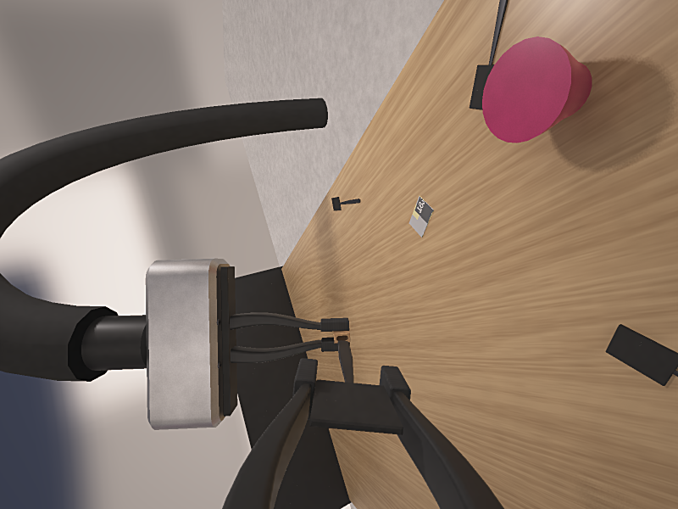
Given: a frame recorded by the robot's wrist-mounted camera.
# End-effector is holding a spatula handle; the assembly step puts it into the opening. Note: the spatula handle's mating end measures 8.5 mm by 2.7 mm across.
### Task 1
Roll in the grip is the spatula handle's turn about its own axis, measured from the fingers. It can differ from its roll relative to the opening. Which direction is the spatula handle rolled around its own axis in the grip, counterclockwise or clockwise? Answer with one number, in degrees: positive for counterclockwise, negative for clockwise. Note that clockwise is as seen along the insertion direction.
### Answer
0.0

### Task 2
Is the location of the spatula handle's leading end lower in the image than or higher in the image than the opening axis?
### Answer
Higher

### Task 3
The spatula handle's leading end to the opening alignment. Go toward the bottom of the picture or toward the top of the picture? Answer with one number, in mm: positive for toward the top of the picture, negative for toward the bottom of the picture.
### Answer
-2.1

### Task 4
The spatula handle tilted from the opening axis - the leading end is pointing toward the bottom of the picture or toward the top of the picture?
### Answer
Down

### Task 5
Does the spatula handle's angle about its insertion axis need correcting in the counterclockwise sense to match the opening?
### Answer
Yes.

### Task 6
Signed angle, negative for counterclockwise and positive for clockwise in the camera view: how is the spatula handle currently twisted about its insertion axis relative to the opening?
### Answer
10.1°
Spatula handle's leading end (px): (343, 341)
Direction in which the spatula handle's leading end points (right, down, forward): [-0.02, 0.08, 1.00]

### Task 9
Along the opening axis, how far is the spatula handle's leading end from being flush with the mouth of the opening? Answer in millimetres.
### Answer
Hard to tell from nearly end-on: about 8 to 35 mm. A side view would help.
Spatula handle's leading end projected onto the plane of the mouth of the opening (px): (342, 335)
